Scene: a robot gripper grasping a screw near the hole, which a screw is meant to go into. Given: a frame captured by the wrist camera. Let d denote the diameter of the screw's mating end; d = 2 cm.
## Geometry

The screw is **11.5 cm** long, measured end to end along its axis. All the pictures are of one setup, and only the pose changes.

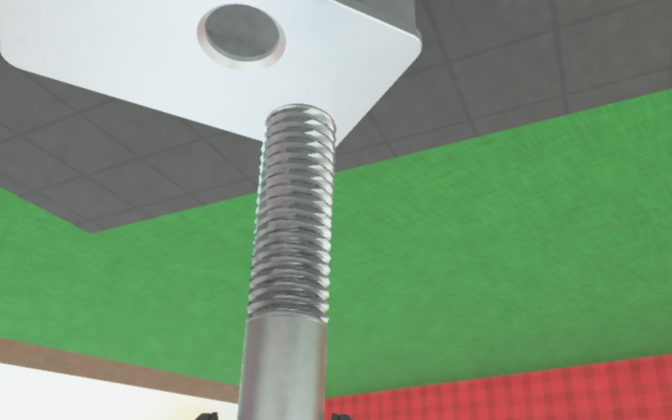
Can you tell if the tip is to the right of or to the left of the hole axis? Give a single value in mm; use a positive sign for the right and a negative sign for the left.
18
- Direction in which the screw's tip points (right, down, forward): [0.04, -0.93, 0.35]

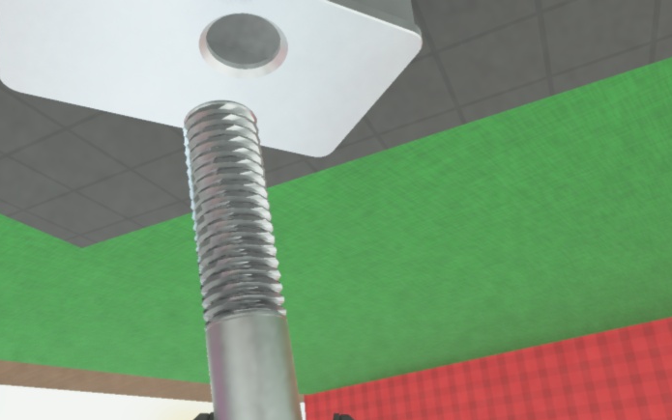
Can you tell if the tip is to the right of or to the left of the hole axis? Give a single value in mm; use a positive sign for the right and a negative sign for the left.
-7
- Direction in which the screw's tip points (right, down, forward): [-0.17, -0.93, 0.32]

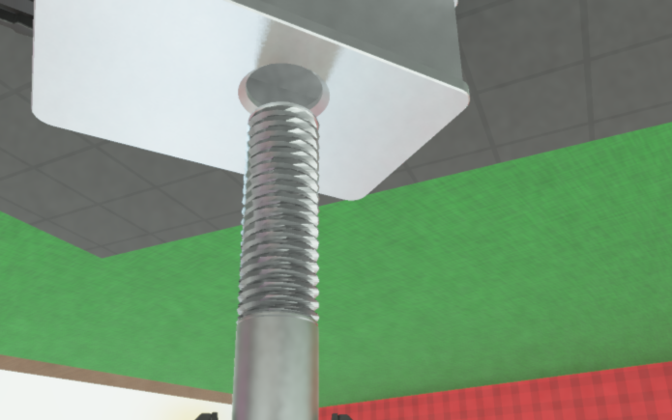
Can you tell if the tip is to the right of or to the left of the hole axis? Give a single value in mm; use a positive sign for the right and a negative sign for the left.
0
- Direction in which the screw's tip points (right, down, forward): [0.00, -0.94, 0.35]

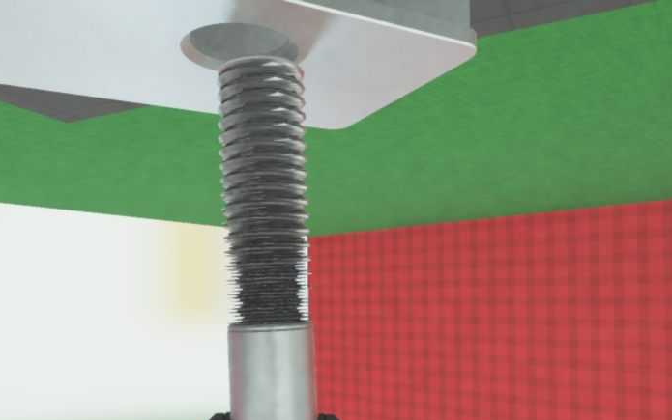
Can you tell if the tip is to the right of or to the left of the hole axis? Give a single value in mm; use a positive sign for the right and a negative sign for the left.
4
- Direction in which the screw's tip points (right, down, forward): [-0.04, -1.00, 0.01]

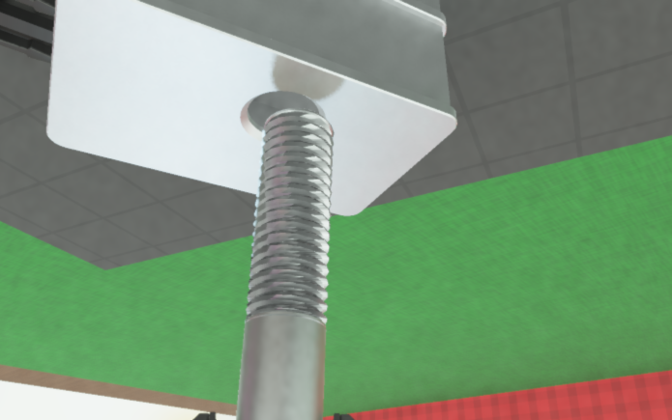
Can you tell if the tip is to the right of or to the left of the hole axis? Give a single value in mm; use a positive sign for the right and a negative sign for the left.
4
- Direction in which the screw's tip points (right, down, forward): [0.04, -0.92, 0.38]

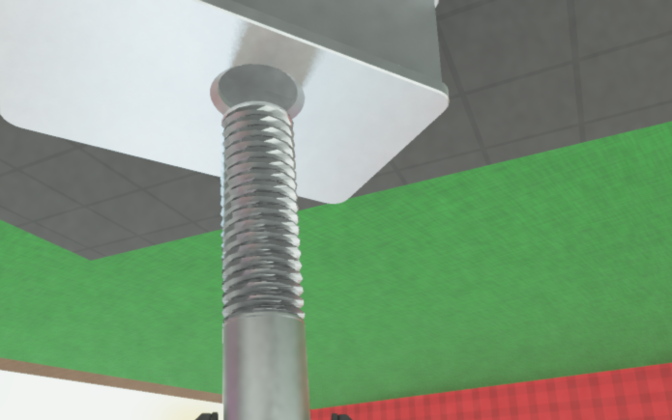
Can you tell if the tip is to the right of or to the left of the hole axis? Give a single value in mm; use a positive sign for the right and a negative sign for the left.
0
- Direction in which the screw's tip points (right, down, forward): [-0.07, -0.94, 0.34]
